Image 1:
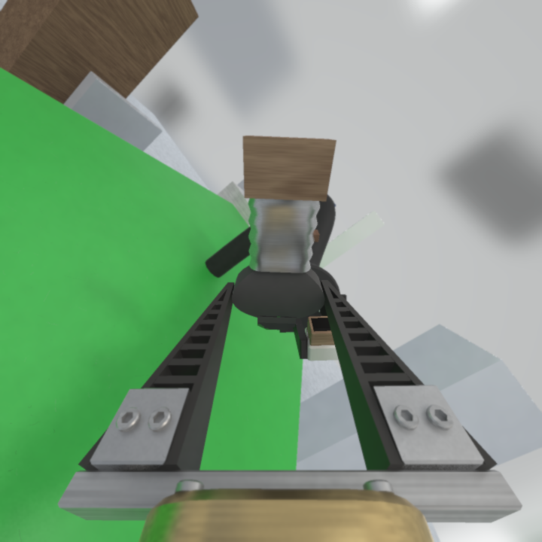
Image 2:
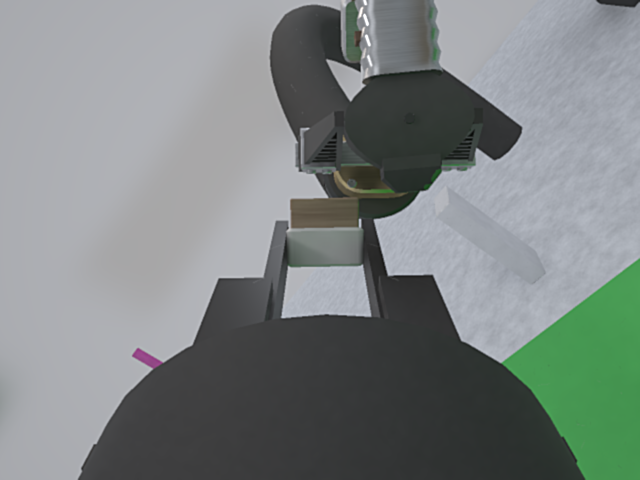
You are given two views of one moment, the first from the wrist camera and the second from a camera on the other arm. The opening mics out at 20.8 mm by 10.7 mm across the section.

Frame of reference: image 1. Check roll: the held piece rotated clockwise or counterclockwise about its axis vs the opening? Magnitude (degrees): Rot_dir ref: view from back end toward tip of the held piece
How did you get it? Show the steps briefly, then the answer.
Across its tip, its midline runs from x=266, y=325 to x=284, y=326
Matched to the opening, that would run from x=266, y=326 to x=284, y=326
So it's rolled about 1° clockwise
So: Clockwise, 1 degree
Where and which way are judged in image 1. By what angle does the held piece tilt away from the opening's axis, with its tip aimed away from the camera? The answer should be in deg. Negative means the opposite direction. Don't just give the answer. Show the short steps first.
If it were straight, the held piece would be seen about 43° from end-on
It's seen about 43° from end-on
Its back end leans 43 - 43 = 0°
So: 0
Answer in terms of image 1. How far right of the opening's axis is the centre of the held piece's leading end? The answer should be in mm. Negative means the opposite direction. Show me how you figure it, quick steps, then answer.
Tip at x=275, y=326, opening at x=329, y=323
Gap along the axis ≈ 2.3 mm
Pushed straight in, it lands at x=275, y=328
Its miss has a component of 53.5 px left
Scale that way ≈ 1.7 px/mm
Offset = 53.5 / 1.7 = 31.5 mm
So: -31.5
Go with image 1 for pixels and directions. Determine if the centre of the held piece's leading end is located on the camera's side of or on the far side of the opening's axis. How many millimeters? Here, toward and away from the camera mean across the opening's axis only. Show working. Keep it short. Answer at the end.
Image 1: tip at x=275, y=326, opening at x=329, y=323
Image 2: tip at x=411, y=191, opening at x=324, y=199
Let g be the gap along the axis, d the offset away from image 1's camera, and s the offset to the right in image 1
s ≈ -31.4 mm
In image 1 it looks -7.6 mm out along the axis: 0.71 g + 0.7 d + 0.11 s = -7.6
In image 2 it looks 2.1 mm out along the axis: 1.0 g + 0.06 d - 0.01 s = 2.1
Solving: g = 2.3 mm, d = -8.2 mm
So: Camera's side, 8.2 mm
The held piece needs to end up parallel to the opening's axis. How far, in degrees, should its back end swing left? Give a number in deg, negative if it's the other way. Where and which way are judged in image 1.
4
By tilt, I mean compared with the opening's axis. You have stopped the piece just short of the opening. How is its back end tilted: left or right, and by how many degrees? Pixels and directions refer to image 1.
Right, 4°
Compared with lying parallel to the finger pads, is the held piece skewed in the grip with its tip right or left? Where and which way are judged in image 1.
Left
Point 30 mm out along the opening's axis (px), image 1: x=335, y=283
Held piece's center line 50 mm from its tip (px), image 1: x=280, y=249
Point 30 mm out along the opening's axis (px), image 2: x=322, y=116
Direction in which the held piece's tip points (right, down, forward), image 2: [0.09, 1.00, 0.02]
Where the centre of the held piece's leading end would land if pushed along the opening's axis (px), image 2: x=411, y=198
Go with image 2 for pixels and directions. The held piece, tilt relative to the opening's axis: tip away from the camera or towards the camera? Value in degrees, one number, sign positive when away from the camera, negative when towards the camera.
0
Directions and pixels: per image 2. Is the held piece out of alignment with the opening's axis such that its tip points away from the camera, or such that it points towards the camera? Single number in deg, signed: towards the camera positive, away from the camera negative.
0
